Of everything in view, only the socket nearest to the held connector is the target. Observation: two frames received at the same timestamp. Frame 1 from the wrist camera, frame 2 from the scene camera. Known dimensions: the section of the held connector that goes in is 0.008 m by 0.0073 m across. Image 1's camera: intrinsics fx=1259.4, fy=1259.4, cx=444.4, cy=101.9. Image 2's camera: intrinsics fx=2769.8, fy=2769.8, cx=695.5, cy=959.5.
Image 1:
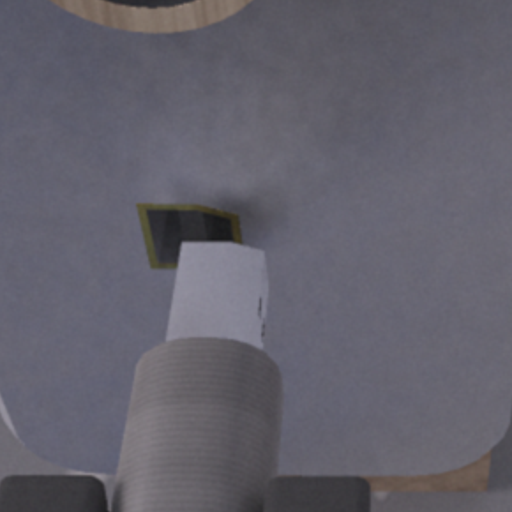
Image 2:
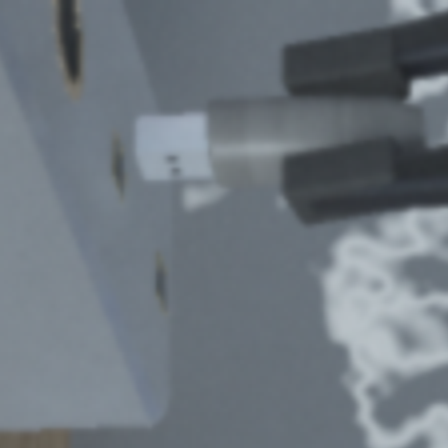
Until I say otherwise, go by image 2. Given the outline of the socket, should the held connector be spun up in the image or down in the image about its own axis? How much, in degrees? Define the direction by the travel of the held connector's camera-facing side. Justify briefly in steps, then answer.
Across its tip, its midline runs from (138, 166) to (139, 126)
Matched to the socket, that would run from (138, 166) to (139, 126)
So it's rolled about 0°
Final answer: 0°
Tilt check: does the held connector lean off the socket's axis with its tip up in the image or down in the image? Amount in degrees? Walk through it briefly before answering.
Tip at (138, 146)
30 mm back along its center line: (325, 139)
If it were straight, that would be at (325, 139)
The difference has a component of 0.0 px up in the image
At about 6.47 px/mm, that's 0.0 / 6.47 = 0.0 mm
Its tail end leans asin(0.0 / 30) = 0° that way
Final answer: 0°
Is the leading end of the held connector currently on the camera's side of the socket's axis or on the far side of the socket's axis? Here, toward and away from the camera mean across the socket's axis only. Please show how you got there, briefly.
Image 2: tip at (138, 146), socket at (118, 164)
Image 1: tip at (227, 267), socket at (192, 237)
Let g be the gap along the axis, d the offset away from image 2's camera, and s the offset downward in image 2
s ≈ -2.7 mm
In image 2 it looks 3.5 mm out along the axis: 0.98 g + 0.18 d = 3.5
In image 1 it looks 3.5 mm across the axis (right is positive): 0.7 d - 0.71 s = 3.5
Solving: g = 3.2 mm, d = 2.3 mm
Final answer: far side
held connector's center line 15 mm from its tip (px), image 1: (208, 411)
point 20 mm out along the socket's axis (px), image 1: (162, 428)
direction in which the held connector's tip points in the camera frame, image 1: [-0.01, -0.72, 0.70]
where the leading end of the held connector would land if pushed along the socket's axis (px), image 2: (119, 147)
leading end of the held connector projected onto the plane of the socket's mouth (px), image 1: (230, 240)
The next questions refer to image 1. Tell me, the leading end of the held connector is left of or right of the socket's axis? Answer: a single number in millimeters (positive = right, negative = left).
3.5
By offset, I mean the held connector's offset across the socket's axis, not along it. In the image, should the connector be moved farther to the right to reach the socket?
No
